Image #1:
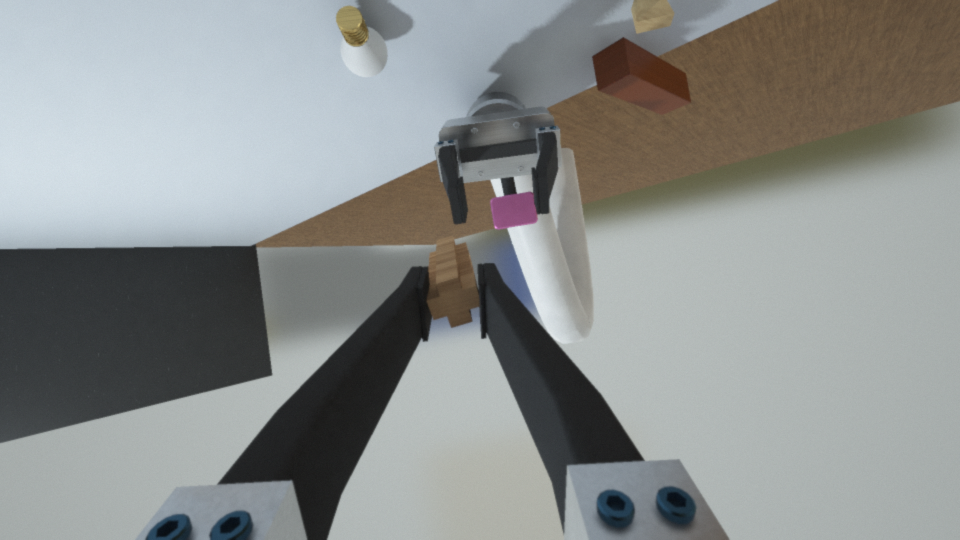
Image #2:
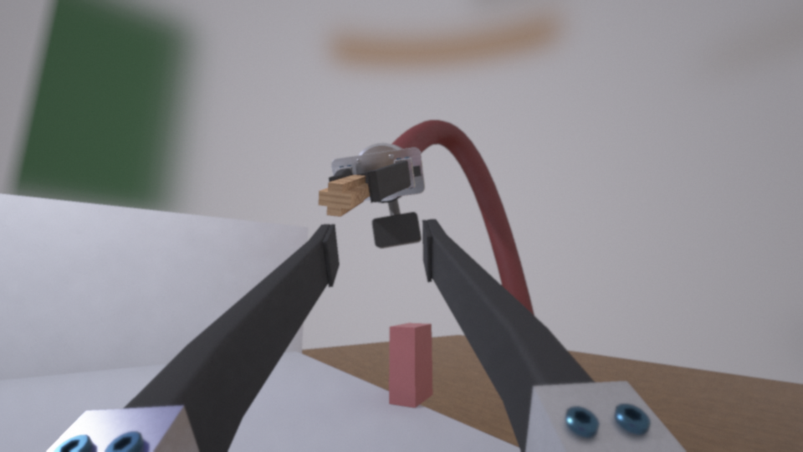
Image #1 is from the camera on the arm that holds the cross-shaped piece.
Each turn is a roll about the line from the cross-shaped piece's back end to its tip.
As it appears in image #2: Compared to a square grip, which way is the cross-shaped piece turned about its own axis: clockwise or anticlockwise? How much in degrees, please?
Clockwise, 13 degrees
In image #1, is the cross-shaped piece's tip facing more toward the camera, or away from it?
Away
